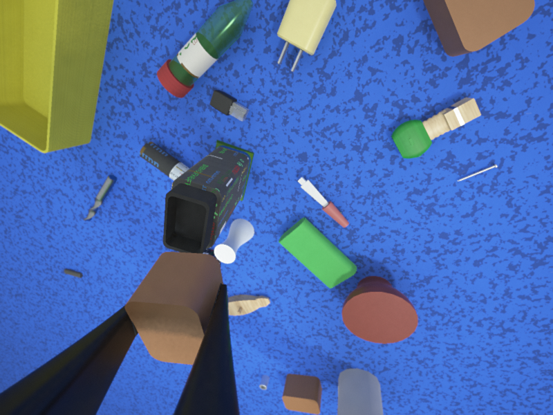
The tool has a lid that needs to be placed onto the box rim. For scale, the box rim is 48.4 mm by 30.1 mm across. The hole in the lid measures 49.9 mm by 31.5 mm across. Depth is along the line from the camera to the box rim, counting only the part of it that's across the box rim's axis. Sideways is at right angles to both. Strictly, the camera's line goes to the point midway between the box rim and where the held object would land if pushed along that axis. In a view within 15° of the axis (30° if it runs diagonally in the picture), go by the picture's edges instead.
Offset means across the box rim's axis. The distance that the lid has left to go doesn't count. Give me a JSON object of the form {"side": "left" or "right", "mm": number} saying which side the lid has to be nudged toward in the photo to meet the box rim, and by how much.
{"side": "left", "mm": 27.4}
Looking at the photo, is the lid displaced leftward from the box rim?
No
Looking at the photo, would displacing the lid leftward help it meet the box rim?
Yes
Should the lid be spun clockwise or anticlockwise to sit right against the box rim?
clockwise
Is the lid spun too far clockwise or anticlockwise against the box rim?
anticlockwise
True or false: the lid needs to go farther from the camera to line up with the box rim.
False
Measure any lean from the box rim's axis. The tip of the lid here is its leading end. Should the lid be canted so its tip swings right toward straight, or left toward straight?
Right
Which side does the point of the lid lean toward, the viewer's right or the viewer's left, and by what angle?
The viewer's left, 4.0°
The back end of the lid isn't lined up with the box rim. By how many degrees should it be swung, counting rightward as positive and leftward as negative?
-4.0°
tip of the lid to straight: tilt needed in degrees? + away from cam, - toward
+2.9°
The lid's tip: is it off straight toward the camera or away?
Toward, by 2.9°.
